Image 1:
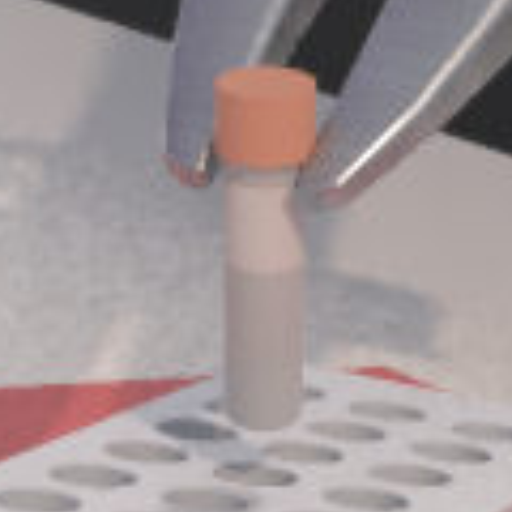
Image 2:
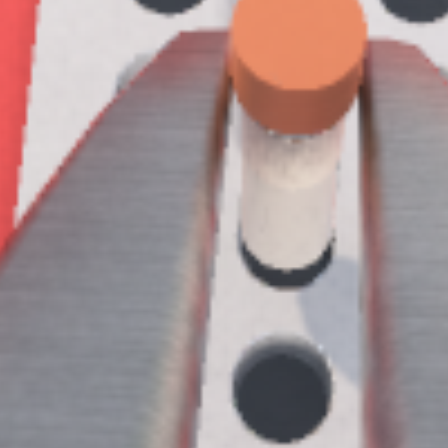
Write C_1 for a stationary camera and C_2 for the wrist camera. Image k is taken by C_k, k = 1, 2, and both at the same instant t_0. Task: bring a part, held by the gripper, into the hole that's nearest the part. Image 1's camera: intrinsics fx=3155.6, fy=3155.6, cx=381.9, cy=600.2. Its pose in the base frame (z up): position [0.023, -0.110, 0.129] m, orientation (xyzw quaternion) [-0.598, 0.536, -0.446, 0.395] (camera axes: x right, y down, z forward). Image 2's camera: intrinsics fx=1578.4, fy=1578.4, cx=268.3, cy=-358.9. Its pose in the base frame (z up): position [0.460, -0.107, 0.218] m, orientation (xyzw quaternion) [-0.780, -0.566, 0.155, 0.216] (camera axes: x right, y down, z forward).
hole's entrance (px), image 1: [254, 474]
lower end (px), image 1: [262, 416]
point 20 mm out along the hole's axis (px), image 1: [269, 327]
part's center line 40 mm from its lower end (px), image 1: [265, 126]
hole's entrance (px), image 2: [287, 237]
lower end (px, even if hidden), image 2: [286, 227]
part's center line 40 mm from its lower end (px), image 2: [297, 57]
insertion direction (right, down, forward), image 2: [0.00, 0.51, 0.86]
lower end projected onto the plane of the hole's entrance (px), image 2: [285, 240]
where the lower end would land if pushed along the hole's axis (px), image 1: [256, 474]
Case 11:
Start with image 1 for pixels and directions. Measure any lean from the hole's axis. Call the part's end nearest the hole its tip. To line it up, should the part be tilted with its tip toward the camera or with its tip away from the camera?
Tilt it 11° with its tip toward the camera.
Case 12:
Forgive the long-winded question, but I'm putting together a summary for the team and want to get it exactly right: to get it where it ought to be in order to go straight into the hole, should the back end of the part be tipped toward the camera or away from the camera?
Away
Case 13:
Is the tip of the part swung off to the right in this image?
Yes.
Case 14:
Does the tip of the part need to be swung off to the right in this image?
No.
